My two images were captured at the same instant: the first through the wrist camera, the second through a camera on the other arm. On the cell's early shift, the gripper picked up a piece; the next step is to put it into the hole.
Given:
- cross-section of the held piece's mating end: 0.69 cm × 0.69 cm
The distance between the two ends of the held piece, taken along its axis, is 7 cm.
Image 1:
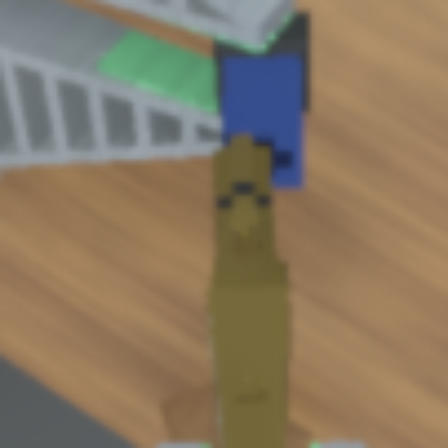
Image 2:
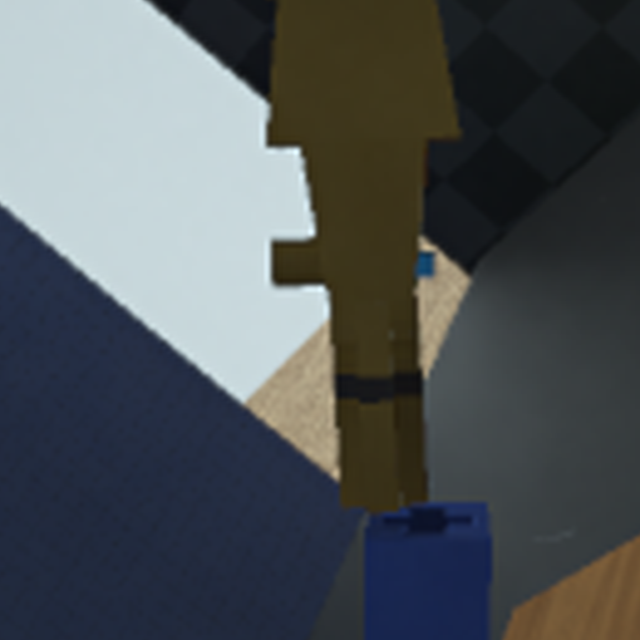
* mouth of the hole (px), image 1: (263, 160)
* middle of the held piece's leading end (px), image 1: (241, 154)
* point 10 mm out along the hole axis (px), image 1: (263, 218)
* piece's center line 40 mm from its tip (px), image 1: (253, 417)
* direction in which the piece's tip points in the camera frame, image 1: [-0.04, -0.68, 0.73]
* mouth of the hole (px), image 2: (428, 519)
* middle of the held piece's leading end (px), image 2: (385, 503)
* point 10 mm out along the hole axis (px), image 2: (427, 401)
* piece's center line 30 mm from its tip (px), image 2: (365, 127)
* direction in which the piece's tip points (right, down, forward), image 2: [0.05, 0.99, 0.16]
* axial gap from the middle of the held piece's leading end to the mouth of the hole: 2 mm
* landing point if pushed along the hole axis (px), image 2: (385, 529)
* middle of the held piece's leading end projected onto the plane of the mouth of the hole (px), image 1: (241, 142)
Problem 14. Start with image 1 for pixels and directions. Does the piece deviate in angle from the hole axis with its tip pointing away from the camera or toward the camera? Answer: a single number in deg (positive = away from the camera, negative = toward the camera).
2.8
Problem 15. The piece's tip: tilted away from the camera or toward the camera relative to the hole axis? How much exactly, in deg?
away, 2.8°
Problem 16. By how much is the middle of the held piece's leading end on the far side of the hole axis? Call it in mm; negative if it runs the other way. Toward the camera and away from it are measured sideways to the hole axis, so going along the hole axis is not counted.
-3
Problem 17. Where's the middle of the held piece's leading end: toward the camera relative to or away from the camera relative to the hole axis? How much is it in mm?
toward, 3 mm
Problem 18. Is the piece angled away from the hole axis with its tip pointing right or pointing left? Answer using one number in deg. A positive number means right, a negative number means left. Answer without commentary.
-2.1
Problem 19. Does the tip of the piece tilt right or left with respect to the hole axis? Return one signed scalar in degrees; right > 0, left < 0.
-2.1
